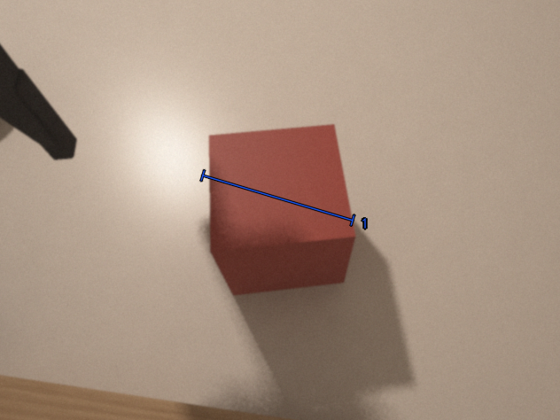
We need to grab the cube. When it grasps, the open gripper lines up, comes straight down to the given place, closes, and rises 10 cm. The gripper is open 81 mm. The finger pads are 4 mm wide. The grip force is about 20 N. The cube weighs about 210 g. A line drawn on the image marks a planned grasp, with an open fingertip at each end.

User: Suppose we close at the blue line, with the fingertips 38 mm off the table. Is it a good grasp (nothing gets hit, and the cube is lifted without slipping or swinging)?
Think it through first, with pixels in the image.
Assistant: Open fingertips: (202, 175) and (352, 220)
Way in: clear.
The fingers overlap it by 23 mm from their tips.
Width at the pads: 69 mm
Once gripped, the pads press on it about 25° from head-on.
Weight: about 210 g
Center of mass: (281, 214), 5 mm horizontally from the middle of where it's gripped
The pads can hold that.
Answer: Yes.
